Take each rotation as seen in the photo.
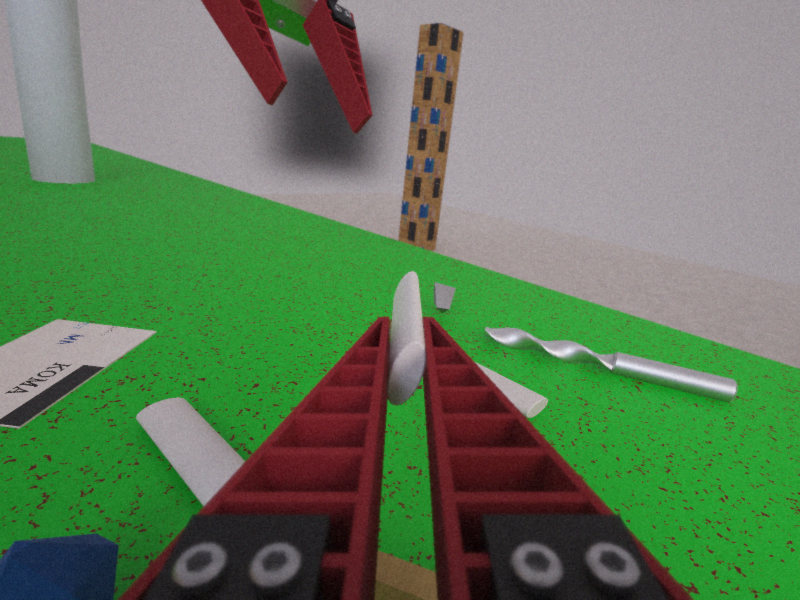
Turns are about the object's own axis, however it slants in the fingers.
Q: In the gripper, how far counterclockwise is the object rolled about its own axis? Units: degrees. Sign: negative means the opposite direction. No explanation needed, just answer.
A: -19.2
